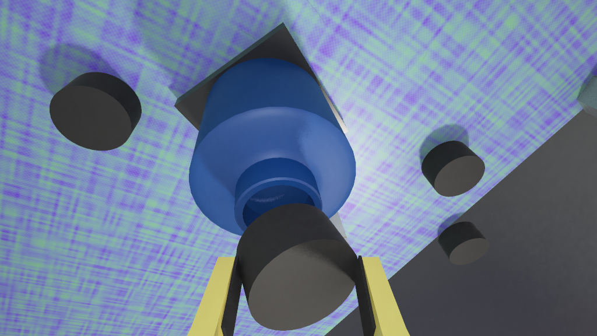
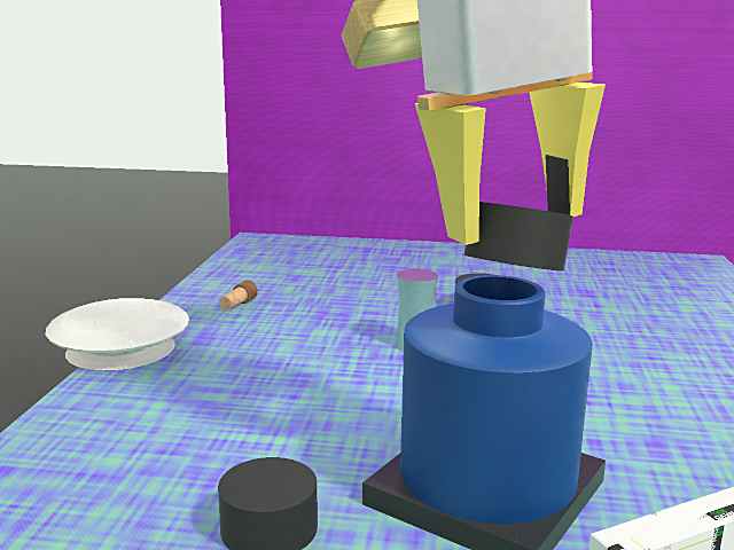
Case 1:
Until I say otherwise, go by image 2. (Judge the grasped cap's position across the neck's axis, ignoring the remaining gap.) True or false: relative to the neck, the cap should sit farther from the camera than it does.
True
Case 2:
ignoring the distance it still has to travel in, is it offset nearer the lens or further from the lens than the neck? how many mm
nearer the lens, 5.0 mm
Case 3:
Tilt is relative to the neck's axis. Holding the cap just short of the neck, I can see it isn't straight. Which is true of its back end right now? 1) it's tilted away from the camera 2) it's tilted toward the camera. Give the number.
1
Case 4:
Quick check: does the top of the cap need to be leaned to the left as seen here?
Yes.
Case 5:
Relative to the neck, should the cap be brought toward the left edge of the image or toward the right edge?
It should be brought toward the left edge.
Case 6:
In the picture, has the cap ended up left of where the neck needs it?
No
